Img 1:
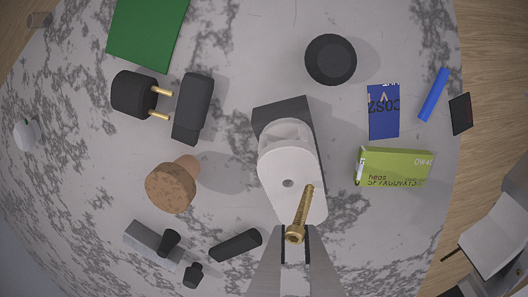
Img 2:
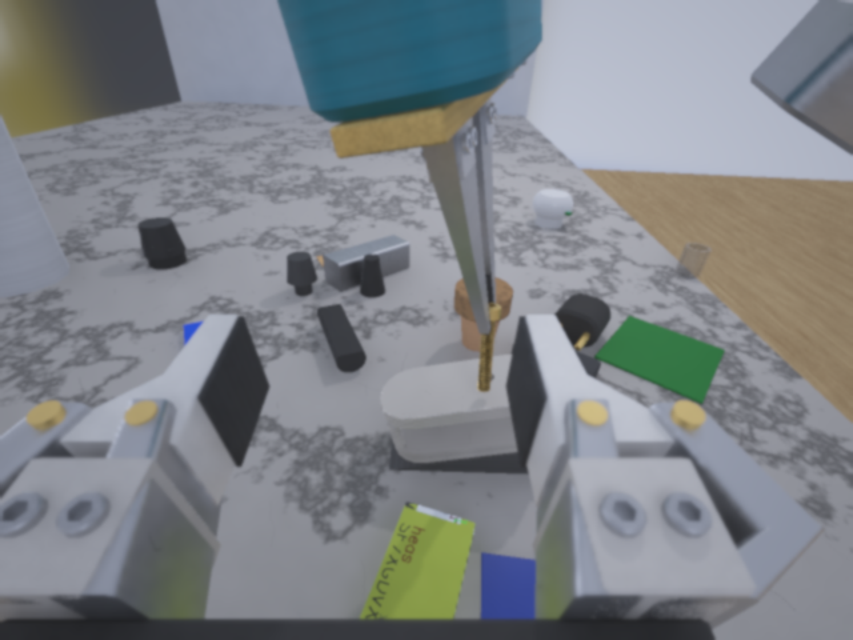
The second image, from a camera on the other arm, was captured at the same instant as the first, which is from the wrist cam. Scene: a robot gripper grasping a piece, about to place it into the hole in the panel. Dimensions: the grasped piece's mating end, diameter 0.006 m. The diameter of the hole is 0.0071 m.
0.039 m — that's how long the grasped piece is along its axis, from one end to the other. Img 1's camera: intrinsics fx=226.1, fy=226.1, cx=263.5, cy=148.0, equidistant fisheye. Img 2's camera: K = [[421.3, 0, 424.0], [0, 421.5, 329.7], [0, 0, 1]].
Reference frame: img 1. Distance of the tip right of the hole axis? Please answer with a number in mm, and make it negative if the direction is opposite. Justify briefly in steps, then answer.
Tip at (309, 187), hole at (288, 183)
Gap along the axis ≈ 4.3 mm
Pushed straight in, it lands at (309, 182)
Its miss has a component of 21.4 px right
Scale that way ≈ 1.68 px/mm
Offset = 21.4 / 1.68 = 12.7 mm
Final answer: 12.7
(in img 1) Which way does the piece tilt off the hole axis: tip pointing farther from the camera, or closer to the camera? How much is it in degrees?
Farther, 10°
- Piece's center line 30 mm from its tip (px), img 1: (298, 224)
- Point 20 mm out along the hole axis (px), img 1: (288, 210)
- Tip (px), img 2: (483, 389)
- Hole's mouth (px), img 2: (486, 377)
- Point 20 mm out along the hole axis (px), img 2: (482, 343)
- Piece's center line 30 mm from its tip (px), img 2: (488, 326)
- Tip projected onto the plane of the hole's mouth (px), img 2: (484, 396)
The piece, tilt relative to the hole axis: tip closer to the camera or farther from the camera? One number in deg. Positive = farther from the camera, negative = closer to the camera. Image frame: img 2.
-14
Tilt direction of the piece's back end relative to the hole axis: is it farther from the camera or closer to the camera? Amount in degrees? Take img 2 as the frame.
Farther, 14°
